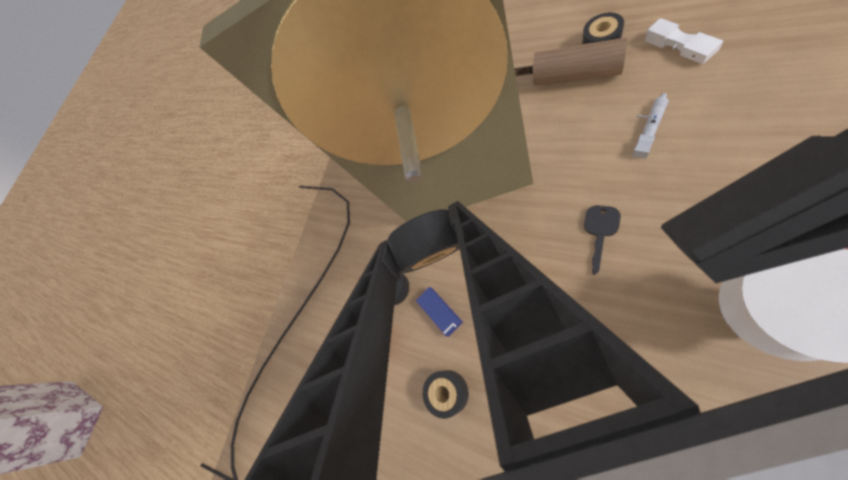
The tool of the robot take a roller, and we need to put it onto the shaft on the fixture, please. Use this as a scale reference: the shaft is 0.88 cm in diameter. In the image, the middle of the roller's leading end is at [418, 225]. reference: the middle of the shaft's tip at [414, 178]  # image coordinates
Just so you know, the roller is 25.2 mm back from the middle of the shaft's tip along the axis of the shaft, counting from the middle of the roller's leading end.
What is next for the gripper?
Swing the roller's rear end 15° left and 11° towards the camera, pivoting on its leading end. Move the roller 1.8 mm right. Then slide it straight on.

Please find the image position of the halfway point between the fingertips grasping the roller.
[424, 232]

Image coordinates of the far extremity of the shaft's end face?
[414, 182]

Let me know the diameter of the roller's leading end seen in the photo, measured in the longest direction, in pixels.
70

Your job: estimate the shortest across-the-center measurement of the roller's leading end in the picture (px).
17

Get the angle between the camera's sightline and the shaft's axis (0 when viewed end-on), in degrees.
56

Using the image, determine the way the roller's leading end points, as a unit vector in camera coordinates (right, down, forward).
[-0.42, -0.89, 0.20]

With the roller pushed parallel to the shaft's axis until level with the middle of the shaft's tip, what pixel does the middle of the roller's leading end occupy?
[410, 179]
